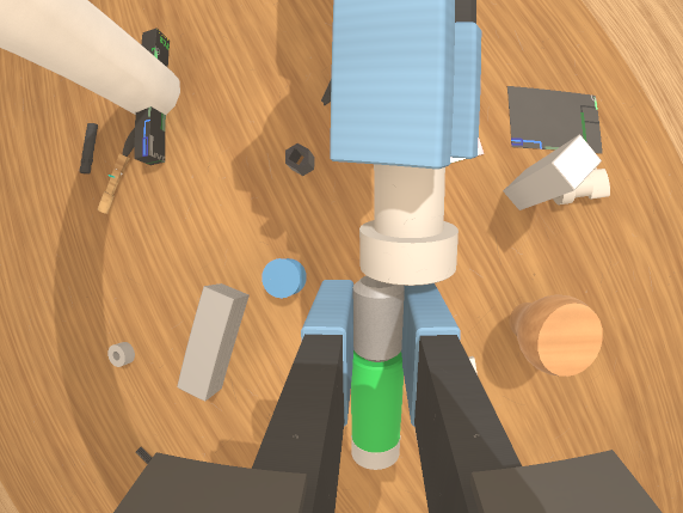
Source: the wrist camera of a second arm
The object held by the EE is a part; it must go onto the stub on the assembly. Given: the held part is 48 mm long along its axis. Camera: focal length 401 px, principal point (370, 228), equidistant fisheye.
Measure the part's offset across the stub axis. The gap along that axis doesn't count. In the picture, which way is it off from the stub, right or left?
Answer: right

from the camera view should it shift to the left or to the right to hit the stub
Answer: to the left

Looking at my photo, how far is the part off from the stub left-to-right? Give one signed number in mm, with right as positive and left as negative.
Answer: +7.7 mm
